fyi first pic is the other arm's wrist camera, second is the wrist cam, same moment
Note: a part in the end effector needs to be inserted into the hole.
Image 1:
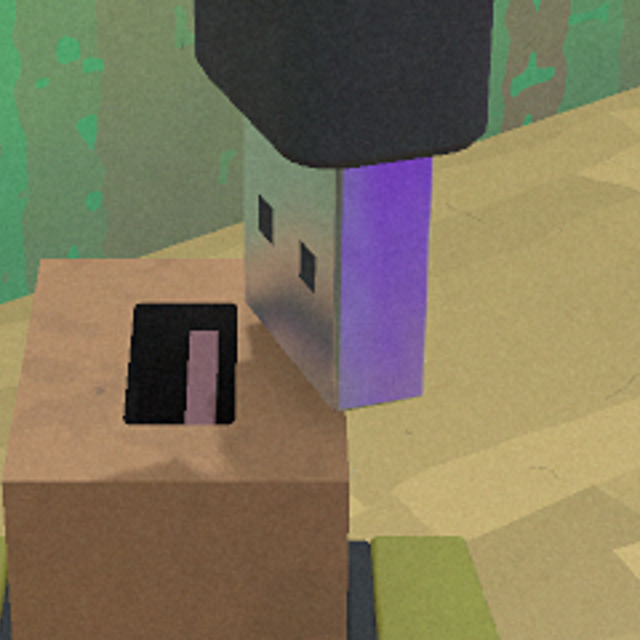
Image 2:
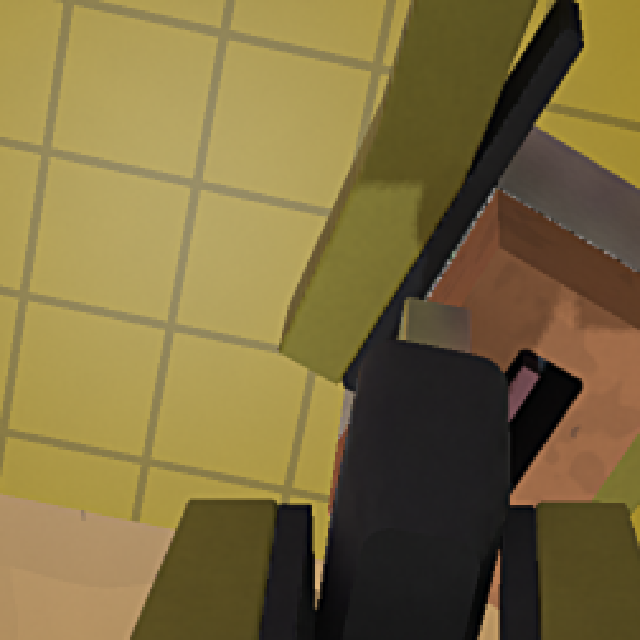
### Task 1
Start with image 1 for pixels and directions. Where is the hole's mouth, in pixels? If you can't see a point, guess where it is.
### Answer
(182, 361)
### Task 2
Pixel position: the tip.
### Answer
(331, 350)
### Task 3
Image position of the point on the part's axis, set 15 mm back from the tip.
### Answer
(337, 35)
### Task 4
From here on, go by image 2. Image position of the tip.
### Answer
(422, 385)
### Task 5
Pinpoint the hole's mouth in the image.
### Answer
(505, 438)
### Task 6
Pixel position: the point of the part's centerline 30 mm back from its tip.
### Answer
(409, 586)
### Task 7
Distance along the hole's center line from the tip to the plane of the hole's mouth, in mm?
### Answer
0.9 mm
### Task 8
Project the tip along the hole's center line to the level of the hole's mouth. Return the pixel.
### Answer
(422, 380)
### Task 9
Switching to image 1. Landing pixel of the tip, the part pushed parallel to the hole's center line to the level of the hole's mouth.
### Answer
(331, 367)
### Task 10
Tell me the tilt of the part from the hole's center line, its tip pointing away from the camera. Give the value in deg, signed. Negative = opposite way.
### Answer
0
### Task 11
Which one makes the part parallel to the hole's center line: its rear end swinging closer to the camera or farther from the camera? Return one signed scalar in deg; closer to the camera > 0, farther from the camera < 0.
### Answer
0
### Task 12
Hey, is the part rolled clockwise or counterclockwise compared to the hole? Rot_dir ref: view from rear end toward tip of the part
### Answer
counterclockwise
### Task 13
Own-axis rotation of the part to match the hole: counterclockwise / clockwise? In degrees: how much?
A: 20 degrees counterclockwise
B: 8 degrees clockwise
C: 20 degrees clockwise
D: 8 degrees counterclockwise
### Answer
C
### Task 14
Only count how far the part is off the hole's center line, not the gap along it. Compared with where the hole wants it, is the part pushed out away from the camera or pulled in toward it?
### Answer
Pulled in
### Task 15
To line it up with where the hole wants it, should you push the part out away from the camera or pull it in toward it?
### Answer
Push out
